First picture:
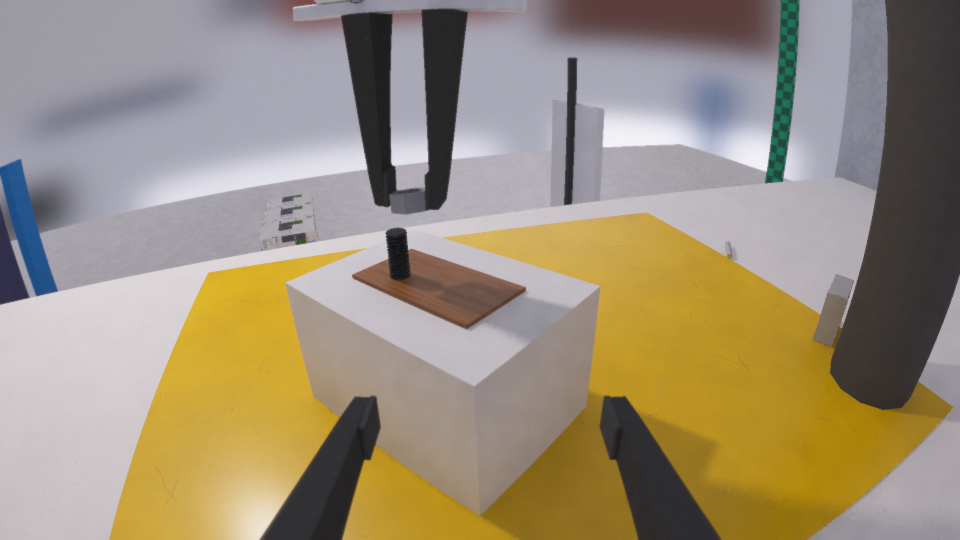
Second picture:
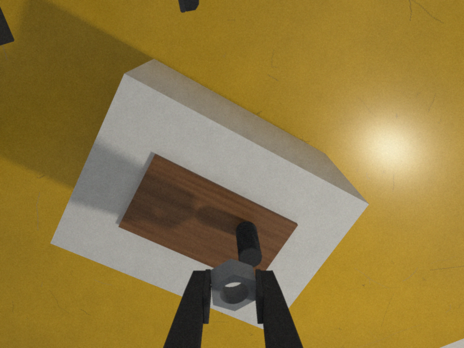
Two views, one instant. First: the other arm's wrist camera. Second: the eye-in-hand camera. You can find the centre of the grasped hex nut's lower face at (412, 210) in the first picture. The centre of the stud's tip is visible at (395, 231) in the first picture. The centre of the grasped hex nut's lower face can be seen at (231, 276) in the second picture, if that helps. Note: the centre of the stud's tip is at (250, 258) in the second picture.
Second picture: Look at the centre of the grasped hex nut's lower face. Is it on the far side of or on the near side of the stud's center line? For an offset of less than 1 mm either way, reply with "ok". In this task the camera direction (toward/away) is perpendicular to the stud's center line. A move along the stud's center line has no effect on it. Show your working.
The second picture: leading end at (231, 276), stud at (250, 258)
The first picture: leading end at (412, 210), stud at (395, 231)
Let g be the gap along the axis, d the offset away from the second picture's camera, and s the offset to the right in the second picture
s ≈ -8.2 mm
In the second picture it looks 5.7 mm out along the axis: 0.59 g + 0.81 d + 0.04 s = 5.7
In the first picture it looks 8.6 mm out along the axis: 0.94 g + 0.33 d + 0.1 s = 8.6
Solving: g = 10.0 mm, d = 0.2 mm
Answer: ok
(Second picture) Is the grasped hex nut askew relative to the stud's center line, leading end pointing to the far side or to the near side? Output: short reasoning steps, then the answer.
Leading end at (231, 276)
10 mm back along its center line: (234, 296)
If it were straight, that would be at (232, 294)
The difference has a component of 2.3 px to the far side
At about 2.22 px/mm, that's 2.3 / 2.22 = 1.0 mm
Its rear end leans asin(1.0 / 10) = 6° that way, so its leading end points to the near side
Answer: Near side
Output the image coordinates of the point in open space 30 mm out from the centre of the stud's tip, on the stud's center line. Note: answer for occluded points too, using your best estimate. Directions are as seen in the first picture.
(390, 165)
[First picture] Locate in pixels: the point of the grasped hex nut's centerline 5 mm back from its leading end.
(410, 198)
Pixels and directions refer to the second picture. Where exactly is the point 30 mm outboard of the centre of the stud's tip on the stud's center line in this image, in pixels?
(258, 312)
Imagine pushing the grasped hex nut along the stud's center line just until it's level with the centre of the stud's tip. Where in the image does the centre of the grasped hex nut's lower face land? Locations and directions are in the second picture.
(230, 261)
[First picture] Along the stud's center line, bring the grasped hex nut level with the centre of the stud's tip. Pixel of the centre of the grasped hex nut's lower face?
(413, 231)
